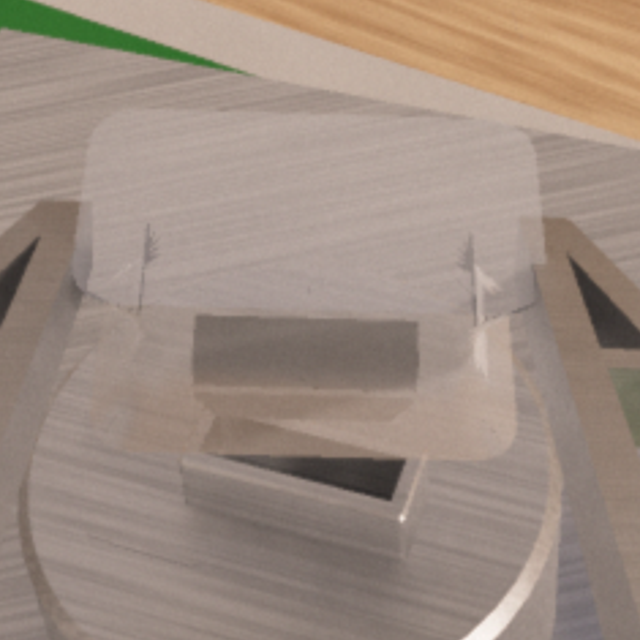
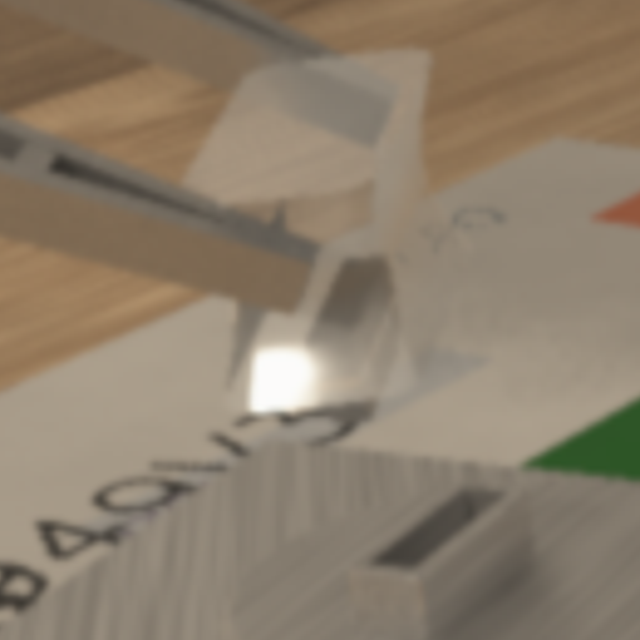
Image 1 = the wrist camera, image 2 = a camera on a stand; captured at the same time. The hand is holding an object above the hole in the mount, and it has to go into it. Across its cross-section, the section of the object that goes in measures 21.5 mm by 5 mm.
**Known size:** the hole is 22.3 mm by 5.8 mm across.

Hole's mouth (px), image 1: [302, 455]
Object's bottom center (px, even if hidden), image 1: [303, 402]
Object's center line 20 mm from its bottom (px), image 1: [308, 283]
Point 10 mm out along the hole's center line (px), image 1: [295, 399]
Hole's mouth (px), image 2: [439, 527]
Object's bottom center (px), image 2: [367, 388]
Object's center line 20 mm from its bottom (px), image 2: [329, 221]
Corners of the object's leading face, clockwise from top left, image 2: [364, 355], [399, 352], [370, 421], [334, 425]
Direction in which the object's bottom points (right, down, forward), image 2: [0.16, 0.87, 0.47]
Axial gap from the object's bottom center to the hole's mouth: 17 mm
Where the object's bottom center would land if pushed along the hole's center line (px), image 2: [384, 533]
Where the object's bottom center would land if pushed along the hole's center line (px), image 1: [314, 502]
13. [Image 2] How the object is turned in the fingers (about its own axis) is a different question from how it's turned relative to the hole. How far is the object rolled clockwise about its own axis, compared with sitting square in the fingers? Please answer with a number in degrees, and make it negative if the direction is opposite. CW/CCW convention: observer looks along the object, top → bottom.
0
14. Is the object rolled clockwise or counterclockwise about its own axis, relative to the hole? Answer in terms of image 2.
Counterclockwise
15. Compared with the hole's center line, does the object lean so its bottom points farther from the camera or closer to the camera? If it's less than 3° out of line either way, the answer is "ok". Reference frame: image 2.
Farther
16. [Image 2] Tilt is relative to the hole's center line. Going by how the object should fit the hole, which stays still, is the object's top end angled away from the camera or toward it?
The top end is angled 4 degrees toward the camera.
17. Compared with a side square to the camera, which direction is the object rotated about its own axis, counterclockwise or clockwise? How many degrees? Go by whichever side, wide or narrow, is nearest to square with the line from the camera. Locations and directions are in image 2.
17° clockwise
